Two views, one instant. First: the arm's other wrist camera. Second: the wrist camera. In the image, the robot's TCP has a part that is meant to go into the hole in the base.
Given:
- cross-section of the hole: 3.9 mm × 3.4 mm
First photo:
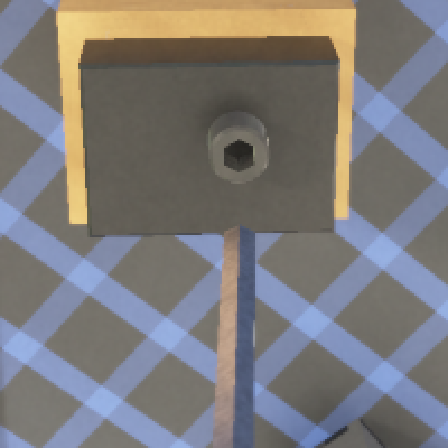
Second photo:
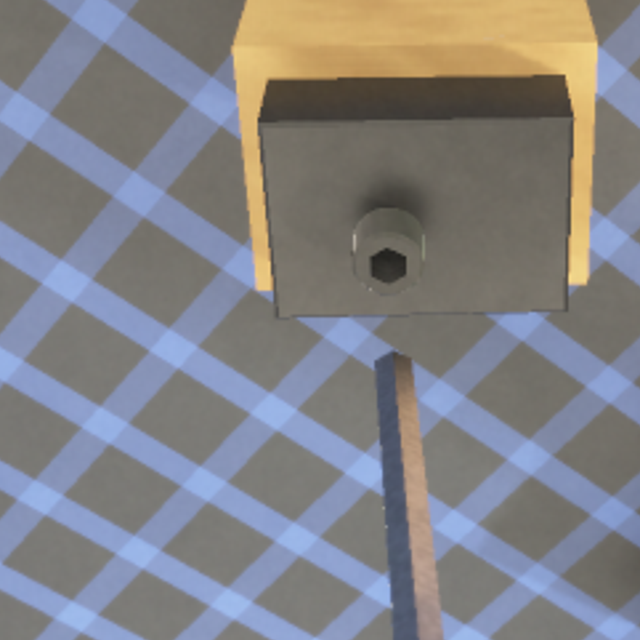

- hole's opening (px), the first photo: (239, 156)
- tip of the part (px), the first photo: (239, 239)
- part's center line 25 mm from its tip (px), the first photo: (234, 406)
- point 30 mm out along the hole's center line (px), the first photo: (257, 288)
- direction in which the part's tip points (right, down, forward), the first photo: [0.01, -0.46, 0.89]
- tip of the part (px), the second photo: (393, 367)
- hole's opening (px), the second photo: (388, 266)
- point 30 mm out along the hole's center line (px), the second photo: (378, 477)
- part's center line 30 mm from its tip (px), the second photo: (416, 618)
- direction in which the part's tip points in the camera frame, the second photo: [-0.12, -0.45, 0.88]
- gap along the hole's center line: 17.9 mm
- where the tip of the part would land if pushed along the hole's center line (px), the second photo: (397, 254)
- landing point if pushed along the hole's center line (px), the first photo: (231, 166)
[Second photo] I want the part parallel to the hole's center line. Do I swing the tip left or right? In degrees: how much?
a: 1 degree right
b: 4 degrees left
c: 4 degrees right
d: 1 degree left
c
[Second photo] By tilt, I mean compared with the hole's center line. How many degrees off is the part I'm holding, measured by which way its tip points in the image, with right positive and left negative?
-4°
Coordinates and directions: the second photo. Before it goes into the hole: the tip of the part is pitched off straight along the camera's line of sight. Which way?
Away from the lens
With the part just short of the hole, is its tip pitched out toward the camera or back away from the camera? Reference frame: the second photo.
Back away from the camera
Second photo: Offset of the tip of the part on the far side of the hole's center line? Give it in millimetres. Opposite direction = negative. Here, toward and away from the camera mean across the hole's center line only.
-1.3
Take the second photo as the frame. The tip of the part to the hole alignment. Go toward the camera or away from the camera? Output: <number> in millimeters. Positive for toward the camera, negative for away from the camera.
-1.3
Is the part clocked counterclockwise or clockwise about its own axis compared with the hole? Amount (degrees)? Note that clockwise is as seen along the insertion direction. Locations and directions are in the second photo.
counterclockwise, 1 degree
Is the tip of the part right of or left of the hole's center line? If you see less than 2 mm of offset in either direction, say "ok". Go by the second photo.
ok
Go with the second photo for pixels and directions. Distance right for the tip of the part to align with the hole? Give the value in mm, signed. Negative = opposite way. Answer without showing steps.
-0.8
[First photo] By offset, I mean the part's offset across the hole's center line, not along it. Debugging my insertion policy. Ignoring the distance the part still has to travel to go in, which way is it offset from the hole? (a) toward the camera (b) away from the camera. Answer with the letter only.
b
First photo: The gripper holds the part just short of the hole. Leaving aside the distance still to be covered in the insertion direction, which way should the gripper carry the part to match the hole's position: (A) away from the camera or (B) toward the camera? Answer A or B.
B
